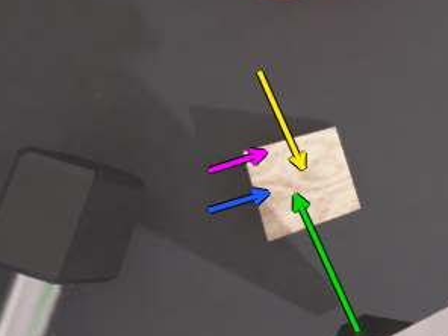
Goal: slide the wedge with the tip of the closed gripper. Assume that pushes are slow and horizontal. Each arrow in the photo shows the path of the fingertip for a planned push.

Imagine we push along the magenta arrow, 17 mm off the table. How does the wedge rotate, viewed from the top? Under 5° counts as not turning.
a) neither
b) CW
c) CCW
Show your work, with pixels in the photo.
The push goes from (210, 170) to (263, 152).
In the photo, it goes mostly right.
The center of mass is at (291, 184).
The push's line passes above the center of mass.
Pushing right, above the center of mass, turns it clockwise.
Answer: b
